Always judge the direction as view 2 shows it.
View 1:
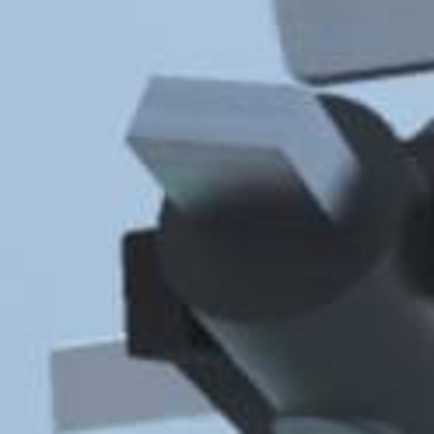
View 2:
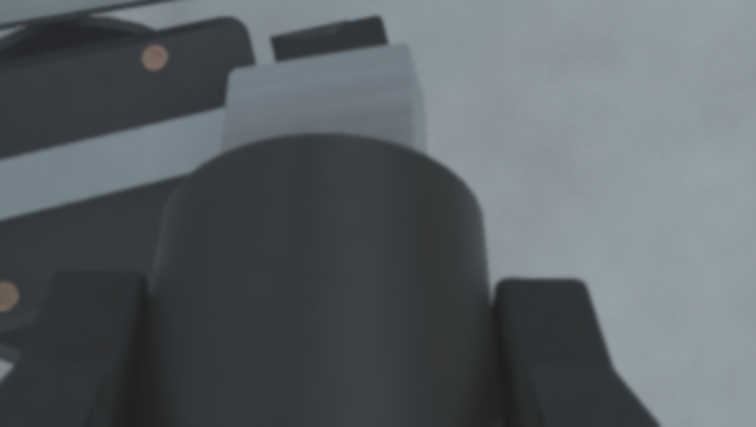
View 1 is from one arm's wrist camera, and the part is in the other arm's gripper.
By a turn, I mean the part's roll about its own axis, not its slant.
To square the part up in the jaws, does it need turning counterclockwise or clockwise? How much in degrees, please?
Clockwise, 14.9 deg
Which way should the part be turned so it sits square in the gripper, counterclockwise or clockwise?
Clockwise
